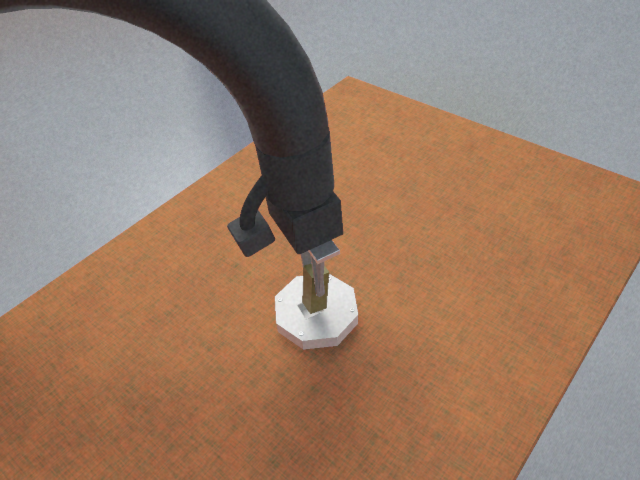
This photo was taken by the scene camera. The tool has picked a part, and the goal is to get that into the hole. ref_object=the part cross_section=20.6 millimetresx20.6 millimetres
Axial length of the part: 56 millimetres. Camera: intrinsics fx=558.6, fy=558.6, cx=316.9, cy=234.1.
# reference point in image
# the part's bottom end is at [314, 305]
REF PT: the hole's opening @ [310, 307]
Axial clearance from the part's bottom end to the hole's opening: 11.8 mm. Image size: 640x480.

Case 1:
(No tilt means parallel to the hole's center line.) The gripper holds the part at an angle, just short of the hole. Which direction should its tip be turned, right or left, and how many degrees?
Right, 6 degrees
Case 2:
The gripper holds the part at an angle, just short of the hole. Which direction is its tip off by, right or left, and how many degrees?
Left, 6 degrees
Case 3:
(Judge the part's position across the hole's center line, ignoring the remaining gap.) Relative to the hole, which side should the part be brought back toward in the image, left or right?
Left
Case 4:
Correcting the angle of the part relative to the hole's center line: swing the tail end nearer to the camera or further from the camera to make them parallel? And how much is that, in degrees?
Nearer, 5°
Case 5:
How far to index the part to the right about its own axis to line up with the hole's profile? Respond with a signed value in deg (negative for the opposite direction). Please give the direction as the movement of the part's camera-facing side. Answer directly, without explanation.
0
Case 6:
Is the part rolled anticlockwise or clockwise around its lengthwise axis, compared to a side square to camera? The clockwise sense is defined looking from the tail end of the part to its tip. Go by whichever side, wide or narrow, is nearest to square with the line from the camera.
Anticlockwise
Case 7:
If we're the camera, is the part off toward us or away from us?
toward us
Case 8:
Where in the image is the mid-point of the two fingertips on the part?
[314, 286]
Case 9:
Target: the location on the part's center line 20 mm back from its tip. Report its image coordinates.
[315, 292]
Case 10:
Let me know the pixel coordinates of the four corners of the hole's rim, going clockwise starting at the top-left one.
[297, 305], [314, 297], [323, 310], [305, 318]
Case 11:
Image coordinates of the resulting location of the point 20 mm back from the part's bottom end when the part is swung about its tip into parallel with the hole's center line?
[313, 294]
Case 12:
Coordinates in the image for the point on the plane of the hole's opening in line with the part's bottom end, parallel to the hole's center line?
[314, 311]
